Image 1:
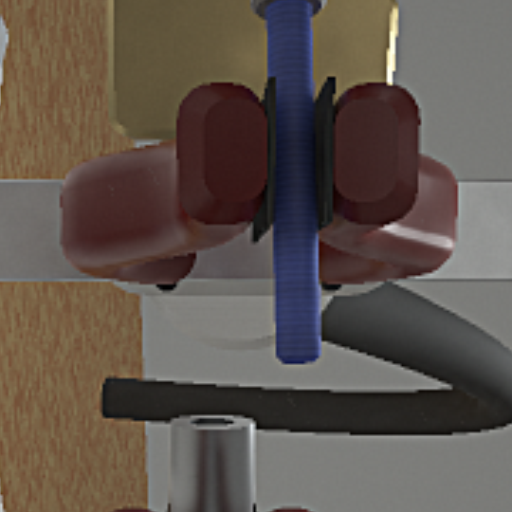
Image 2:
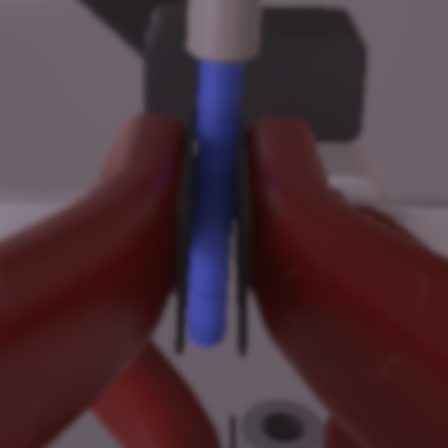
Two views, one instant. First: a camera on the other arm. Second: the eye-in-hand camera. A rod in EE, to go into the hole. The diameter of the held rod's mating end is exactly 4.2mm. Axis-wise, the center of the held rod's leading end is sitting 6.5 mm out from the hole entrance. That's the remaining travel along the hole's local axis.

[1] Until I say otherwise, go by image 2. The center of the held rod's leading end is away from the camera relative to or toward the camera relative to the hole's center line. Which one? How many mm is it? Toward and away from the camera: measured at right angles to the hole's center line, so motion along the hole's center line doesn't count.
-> away, 4.9 mm

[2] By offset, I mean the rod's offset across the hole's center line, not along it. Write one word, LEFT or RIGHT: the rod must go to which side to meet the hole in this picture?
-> RIGHT

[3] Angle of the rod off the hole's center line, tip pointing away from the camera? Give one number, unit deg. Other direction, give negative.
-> +6

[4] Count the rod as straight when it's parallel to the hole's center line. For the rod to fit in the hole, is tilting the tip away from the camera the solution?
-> No
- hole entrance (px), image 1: (211, 421)
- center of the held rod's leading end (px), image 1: (298, 363)
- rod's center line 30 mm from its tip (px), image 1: (289, 42)
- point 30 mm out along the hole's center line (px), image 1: (211, 117)
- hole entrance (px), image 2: (282, 426)
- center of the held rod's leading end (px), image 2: (206, 338)
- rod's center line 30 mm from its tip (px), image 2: (220, 82)
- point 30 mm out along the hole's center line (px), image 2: (292, 151)
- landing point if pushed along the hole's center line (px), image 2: (205, 392)
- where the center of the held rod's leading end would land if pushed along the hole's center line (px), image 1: (297, 431)

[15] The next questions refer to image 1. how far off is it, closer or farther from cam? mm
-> closer, 4.8 mm

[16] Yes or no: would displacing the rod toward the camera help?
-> No
